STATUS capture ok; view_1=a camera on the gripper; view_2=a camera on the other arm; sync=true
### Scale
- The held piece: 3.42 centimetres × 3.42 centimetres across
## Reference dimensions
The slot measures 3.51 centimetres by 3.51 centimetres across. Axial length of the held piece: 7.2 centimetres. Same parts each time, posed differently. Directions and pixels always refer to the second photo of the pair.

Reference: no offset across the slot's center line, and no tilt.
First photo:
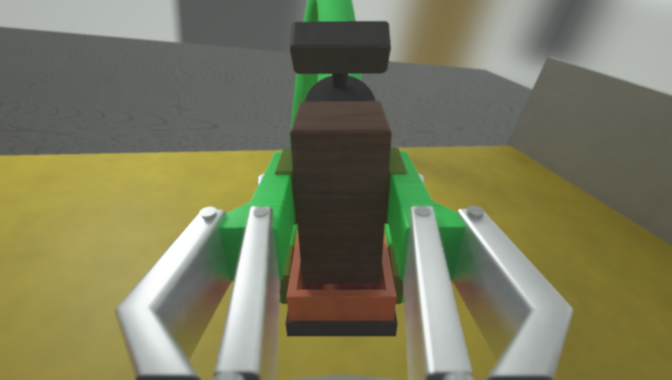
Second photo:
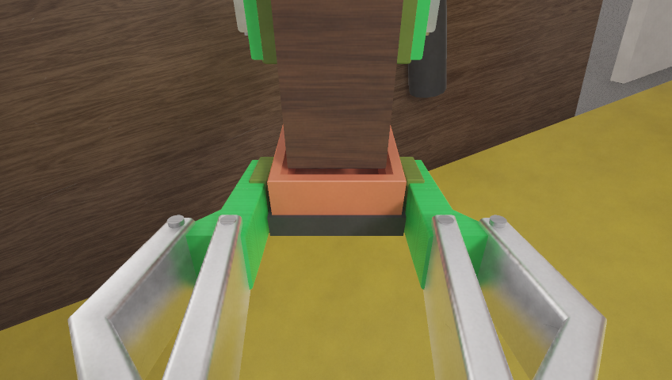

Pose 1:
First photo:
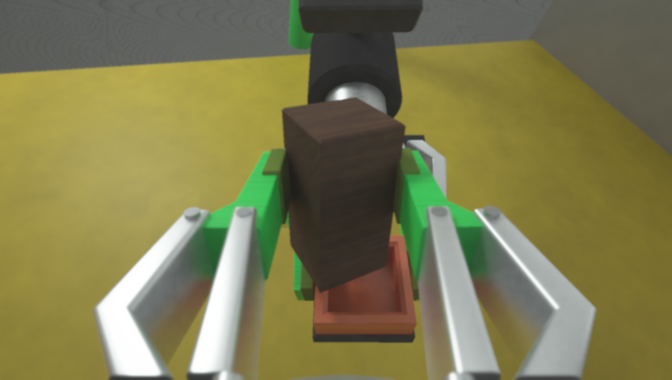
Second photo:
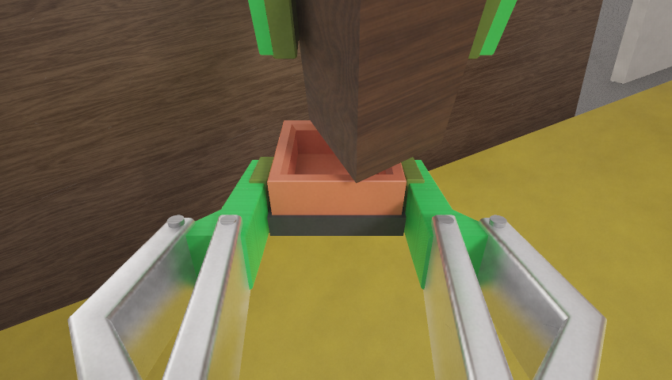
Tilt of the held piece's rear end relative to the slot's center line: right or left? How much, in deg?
1° left
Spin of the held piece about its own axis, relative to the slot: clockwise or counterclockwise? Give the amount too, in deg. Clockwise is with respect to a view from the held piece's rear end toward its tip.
28° counterclockwise
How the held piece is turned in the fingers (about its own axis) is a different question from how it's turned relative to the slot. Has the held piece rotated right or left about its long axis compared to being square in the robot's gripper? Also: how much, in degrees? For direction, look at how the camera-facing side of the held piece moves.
29° right
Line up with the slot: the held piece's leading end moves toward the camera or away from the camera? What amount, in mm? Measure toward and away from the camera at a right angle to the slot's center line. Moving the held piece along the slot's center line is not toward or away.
5 mm away
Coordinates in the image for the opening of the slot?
[336, 146]
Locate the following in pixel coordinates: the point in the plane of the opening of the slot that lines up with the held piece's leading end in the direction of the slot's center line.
[371, 153]
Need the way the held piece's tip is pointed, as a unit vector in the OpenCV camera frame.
[0.03, 0.57, 0.82]

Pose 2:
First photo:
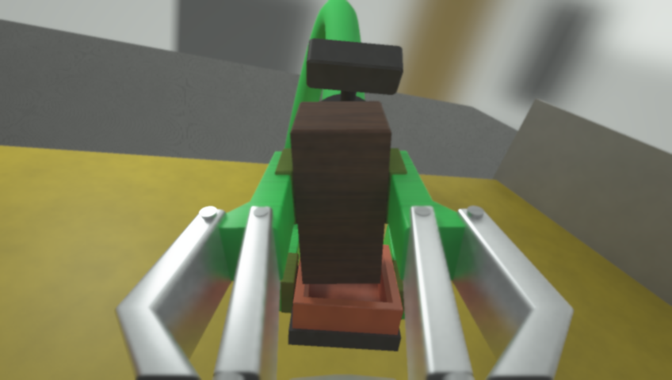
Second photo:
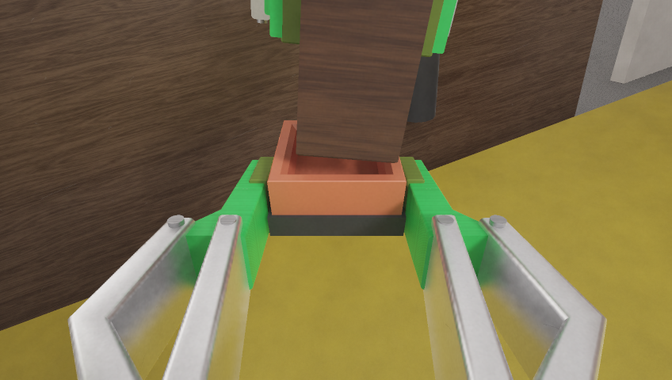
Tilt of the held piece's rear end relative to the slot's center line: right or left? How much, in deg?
5° right
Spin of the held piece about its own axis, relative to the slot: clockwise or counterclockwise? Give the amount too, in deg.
0°
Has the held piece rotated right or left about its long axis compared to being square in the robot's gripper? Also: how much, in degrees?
0°
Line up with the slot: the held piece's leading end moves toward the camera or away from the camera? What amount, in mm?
2 mm away
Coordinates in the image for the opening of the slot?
[336, 146]
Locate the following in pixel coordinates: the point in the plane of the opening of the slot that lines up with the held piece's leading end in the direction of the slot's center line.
[345, 149]
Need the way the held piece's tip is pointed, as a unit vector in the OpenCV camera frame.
[-0.09, 0.83, 0.55]

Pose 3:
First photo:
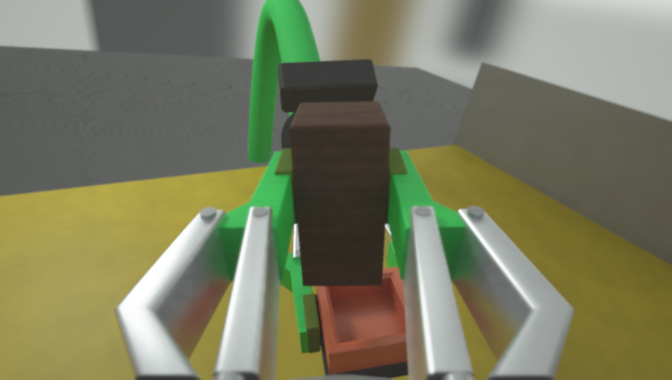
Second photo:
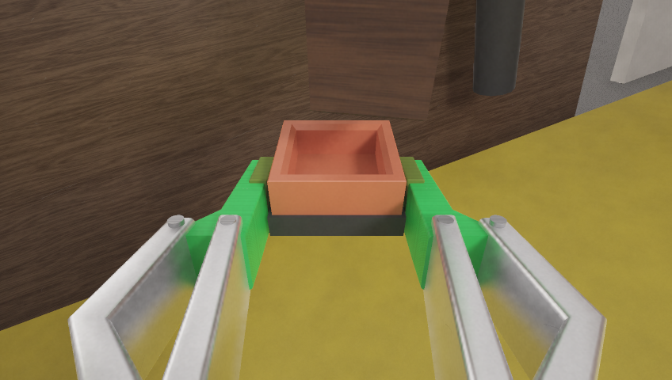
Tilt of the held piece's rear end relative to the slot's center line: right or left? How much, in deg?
0°
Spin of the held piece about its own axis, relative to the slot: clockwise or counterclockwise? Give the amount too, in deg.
10° clockwise
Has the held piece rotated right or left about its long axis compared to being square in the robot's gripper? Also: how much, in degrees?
0°
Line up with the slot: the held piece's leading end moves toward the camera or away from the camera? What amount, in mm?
6 mm away
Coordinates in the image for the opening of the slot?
[336, 146]
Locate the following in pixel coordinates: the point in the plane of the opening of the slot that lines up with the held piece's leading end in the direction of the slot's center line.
[368, 155]
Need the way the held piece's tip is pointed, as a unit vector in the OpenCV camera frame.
[0.00, 0.76, 0.64]

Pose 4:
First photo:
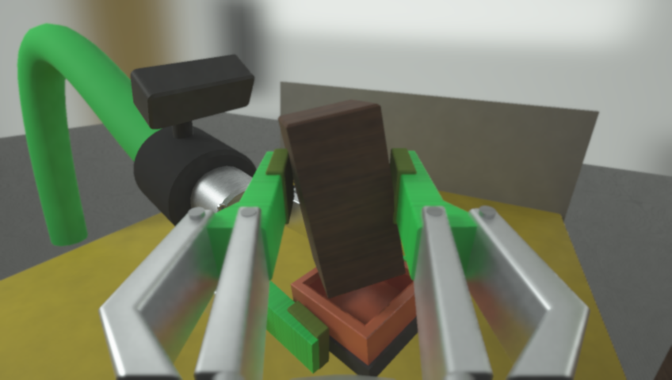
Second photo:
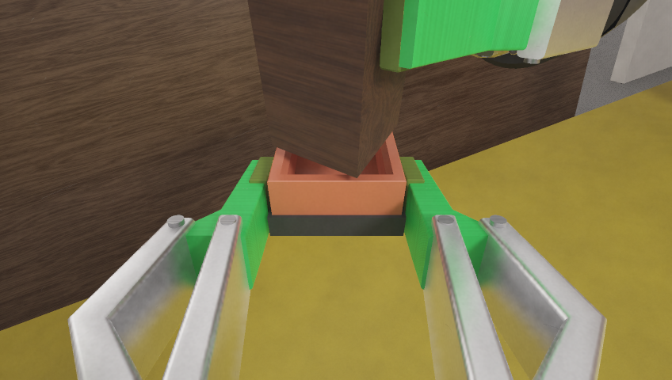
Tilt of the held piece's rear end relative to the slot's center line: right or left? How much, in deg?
0°
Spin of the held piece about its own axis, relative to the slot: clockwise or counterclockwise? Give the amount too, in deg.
30° clockwise
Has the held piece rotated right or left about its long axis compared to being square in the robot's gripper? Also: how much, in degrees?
15° right
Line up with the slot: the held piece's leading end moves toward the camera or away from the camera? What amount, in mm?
3 mm away
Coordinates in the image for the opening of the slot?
[336, 146]
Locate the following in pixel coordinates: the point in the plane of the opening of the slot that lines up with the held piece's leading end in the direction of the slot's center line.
[337, 149]
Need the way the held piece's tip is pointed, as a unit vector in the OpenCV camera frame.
[0.00, 0.69, 0.72]
